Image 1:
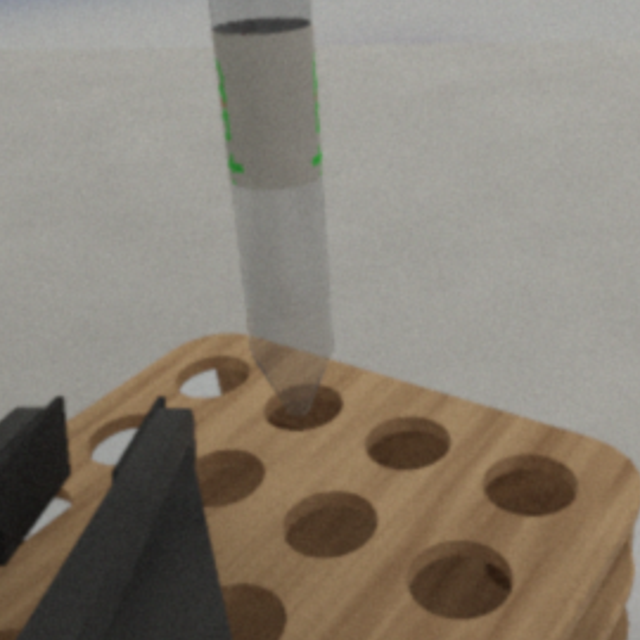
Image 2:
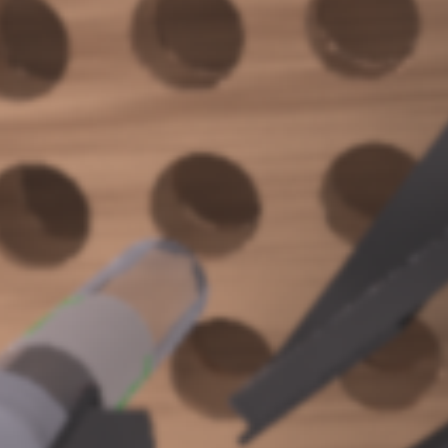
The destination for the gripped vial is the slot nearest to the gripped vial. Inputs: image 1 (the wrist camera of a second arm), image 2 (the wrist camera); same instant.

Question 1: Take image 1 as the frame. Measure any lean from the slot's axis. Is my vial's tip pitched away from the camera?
No.
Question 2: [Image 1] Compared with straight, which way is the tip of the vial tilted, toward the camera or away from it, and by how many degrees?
Toward the camera, 2°
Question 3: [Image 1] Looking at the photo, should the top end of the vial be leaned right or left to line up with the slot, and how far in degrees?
Left, 3°
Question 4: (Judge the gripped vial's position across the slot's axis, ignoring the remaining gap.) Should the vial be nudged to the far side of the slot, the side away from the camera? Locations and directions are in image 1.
No
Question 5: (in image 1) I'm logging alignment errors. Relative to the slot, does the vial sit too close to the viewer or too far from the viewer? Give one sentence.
It sits too far from the viewer.
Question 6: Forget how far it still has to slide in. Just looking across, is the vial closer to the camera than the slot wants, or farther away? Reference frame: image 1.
farther away
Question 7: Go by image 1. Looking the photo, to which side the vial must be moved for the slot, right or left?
Right
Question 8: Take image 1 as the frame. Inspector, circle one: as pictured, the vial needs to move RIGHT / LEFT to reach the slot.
Right
